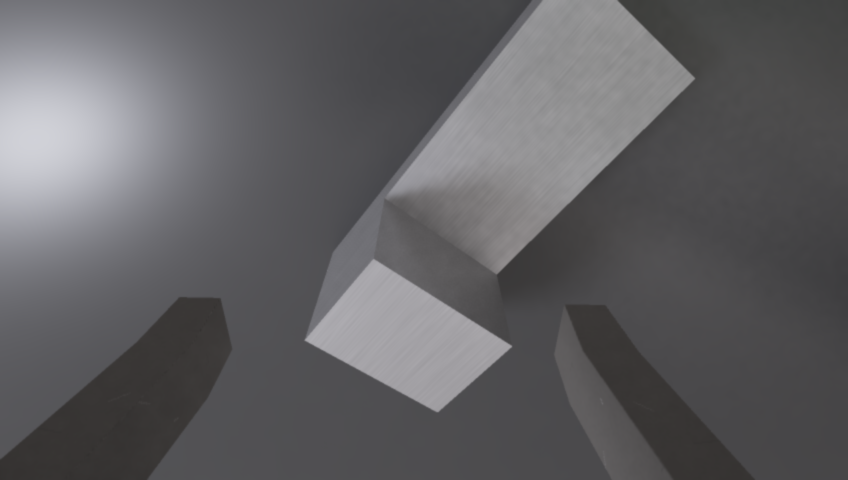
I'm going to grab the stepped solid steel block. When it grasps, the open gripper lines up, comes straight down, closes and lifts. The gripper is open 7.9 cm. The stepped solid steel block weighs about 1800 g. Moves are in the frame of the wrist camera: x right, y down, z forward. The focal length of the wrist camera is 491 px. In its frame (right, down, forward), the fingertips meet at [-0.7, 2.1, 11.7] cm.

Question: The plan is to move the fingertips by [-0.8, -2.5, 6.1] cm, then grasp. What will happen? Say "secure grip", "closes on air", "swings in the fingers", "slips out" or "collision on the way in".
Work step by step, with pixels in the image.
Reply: Open fingertips: [272, 227] and [490, 231]
Their height above the table: 3.2 cm
Way in: clear.
The fingers overlap it by 2.6 cm from their tips.
They meet a corner or a slope.
That's too steep for friction to hold.
Answer: slips out

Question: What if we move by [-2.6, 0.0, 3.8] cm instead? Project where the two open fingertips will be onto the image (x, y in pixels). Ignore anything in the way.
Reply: [192, 303] and [442, 308]

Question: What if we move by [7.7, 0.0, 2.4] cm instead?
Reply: [529, 310] and [804, 315]
